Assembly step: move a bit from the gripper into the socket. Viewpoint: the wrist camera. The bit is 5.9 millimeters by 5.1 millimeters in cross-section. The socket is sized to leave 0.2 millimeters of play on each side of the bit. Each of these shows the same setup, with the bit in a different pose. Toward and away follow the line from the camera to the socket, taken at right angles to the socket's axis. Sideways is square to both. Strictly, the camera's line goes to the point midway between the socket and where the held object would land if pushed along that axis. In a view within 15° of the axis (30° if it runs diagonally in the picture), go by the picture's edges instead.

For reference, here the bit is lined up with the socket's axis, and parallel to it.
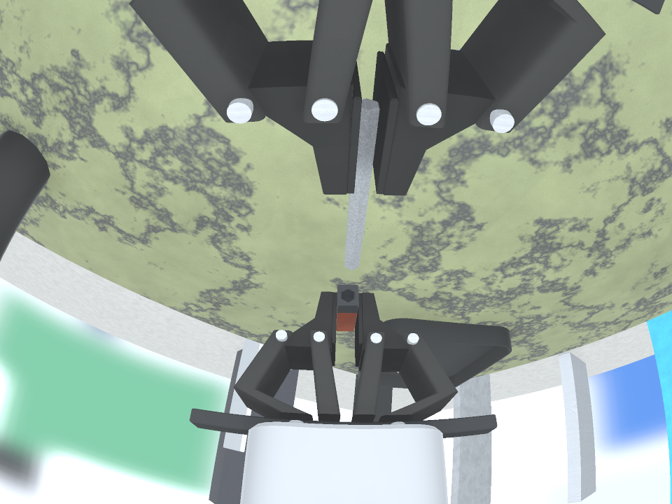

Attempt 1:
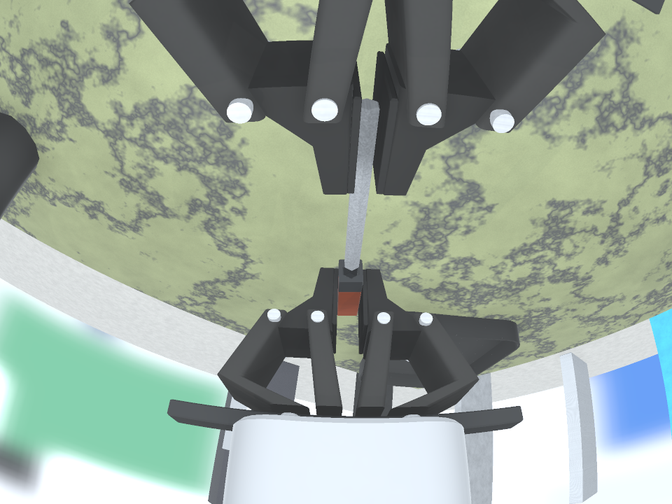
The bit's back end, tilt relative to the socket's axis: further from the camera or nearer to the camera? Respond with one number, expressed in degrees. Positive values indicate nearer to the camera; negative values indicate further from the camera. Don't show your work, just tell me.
0
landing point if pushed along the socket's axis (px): [350, 270]
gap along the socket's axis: 0.43 cm

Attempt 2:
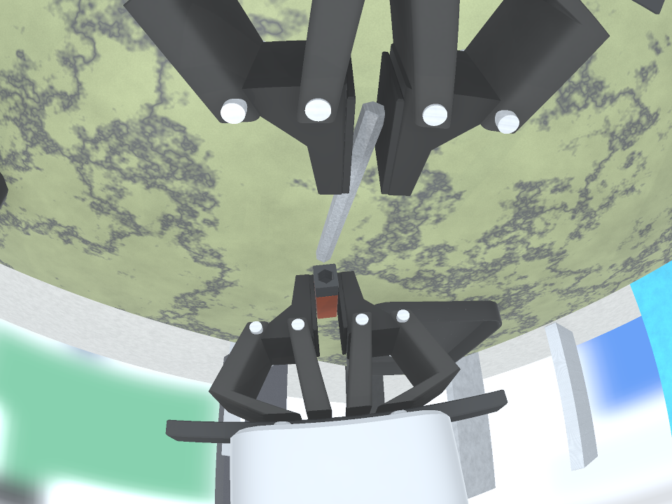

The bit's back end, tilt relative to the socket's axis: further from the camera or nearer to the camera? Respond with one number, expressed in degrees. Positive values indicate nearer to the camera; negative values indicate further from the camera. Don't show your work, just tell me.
3
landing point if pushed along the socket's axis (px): [323, 268]
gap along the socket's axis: 0.92 cm

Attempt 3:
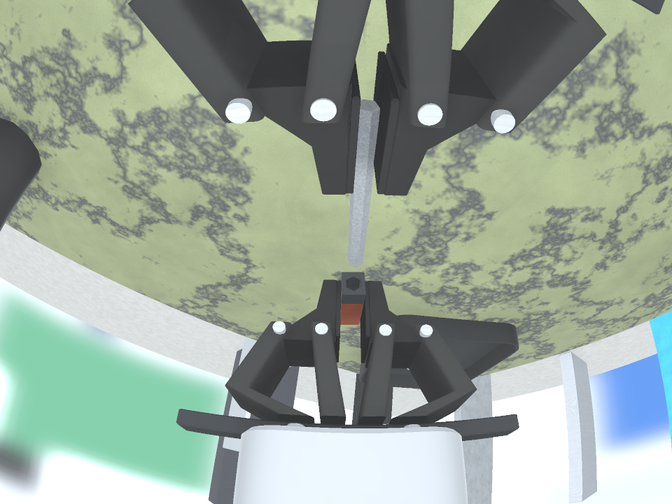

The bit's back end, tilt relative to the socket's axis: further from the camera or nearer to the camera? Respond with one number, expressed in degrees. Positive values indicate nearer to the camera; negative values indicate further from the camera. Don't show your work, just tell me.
2
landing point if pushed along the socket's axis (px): [353, 274]
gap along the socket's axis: 0.98 cm

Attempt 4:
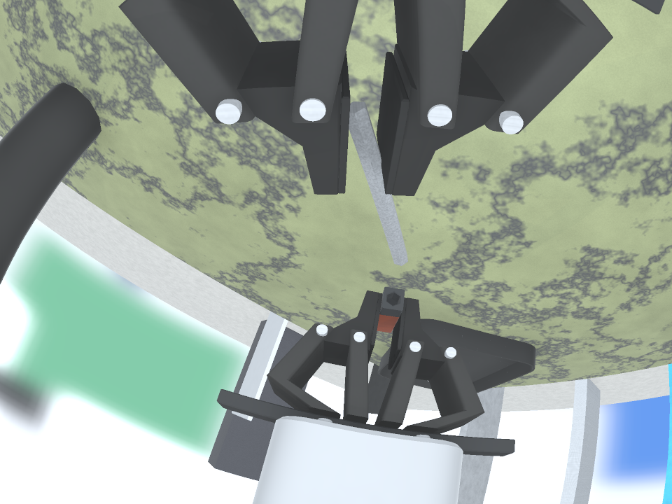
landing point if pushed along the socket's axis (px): [390, 289]
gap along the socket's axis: 2.56 cm

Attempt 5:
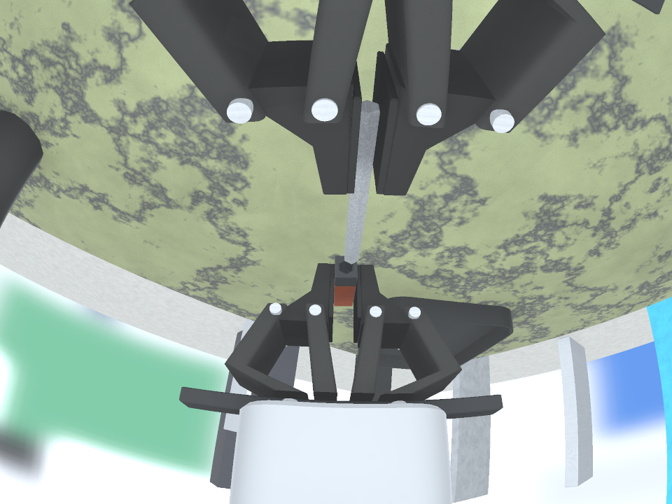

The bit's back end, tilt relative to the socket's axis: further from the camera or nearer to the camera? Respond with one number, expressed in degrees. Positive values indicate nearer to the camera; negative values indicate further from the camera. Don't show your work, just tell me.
0
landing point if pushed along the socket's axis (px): [349, 273]
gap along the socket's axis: 1.27 cm

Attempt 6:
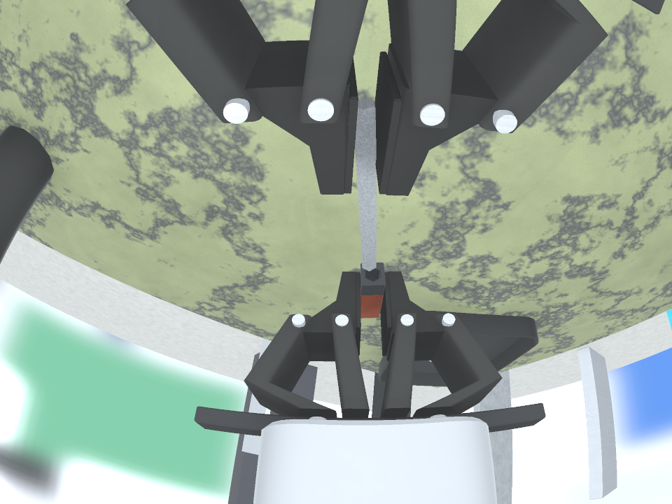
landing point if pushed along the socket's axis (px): [368, 273]
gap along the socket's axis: 0.58 cm

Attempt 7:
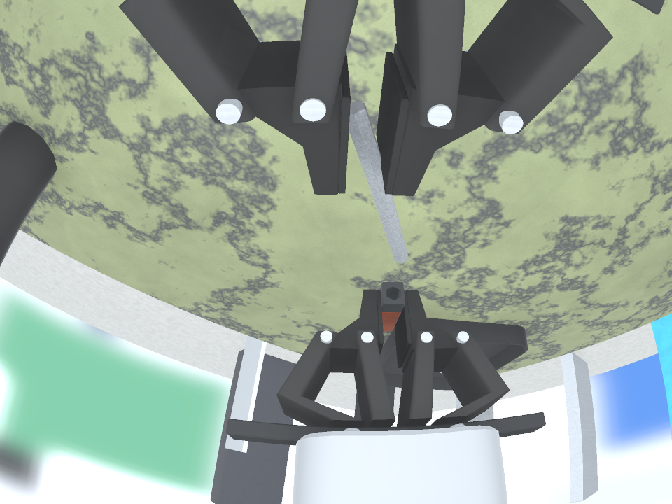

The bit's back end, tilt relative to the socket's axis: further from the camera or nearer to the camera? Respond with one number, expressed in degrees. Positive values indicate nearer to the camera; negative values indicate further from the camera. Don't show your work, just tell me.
9
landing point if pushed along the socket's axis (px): [393, 282]
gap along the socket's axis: 1.91 cm
